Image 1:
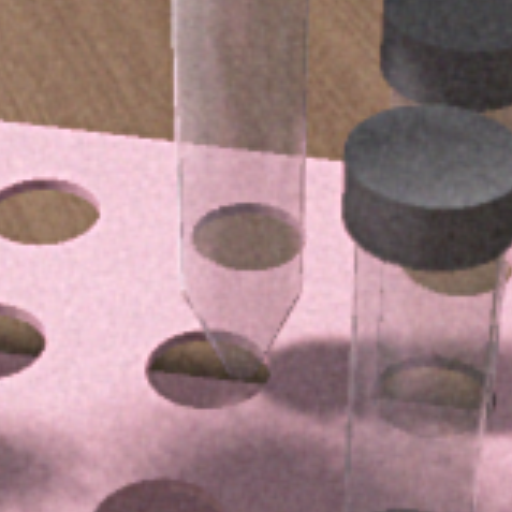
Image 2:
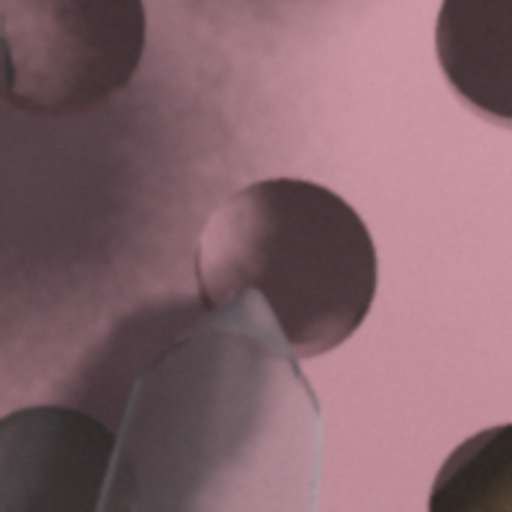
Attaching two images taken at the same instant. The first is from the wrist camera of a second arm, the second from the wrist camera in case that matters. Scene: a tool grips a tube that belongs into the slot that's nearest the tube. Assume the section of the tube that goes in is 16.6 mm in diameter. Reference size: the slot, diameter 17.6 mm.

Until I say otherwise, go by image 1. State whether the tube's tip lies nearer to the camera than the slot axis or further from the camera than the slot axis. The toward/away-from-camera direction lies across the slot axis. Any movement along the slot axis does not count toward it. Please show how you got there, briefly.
Image 1: tip at (241, 368), slot at (208, 368)
Image 2: tip at (247, 309), slot at (286, 269)
Let g be the gap along the axis, d the offset away from image 1's camera, and s the offset to the right in image 1
s ≈ 4.7 mm
In image 1 it looks 0.0 mm out along the axis: 0.77 g + 0.64 d - 0.01 s = 0.0
In image 2 it looks -3.2 mm across the axis (right is positive): 0.89 d - 0.45 s = -3.2
Solving: g = 1.1 mm, d = -1.2 mm
=> Nearer
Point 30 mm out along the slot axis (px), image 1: (205, 192)
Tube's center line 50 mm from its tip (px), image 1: (241, 59)
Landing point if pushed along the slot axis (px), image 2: (248, 301)
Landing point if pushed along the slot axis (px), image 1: (241, 373)
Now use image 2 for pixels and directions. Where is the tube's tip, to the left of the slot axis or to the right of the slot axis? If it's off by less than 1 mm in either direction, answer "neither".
Left
